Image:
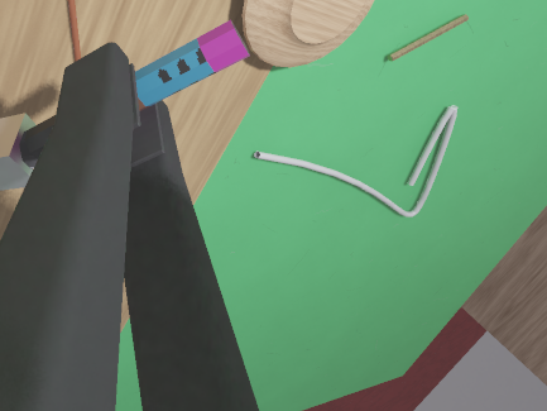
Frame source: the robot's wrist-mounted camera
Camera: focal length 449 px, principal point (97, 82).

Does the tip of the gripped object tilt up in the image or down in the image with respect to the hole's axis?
down

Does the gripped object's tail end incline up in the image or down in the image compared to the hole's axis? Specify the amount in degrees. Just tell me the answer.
up, 15°

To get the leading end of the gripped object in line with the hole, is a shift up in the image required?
no

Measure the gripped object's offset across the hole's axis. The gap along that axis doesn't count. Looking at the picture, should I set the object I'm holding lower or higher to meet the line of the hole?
lower

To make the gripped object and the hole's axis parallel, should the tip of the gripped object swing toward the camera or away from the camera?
away
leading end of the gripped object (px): (36, 144)
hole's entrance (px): (32, 149)
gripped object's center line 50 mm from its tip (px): (194, 61)
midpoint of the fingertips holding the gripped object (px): (117, 90)
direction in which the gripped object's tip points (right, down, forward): [-0.82, 0.45, 0.36]
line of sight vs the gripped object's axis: 59°
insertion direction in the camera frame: [-0.86, 0.21, 0.46]
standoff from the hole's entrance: 1.5 mm
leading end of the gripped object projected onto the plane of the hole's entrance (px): (32, 145)
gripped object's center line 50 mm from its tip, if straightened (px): (209, 113)
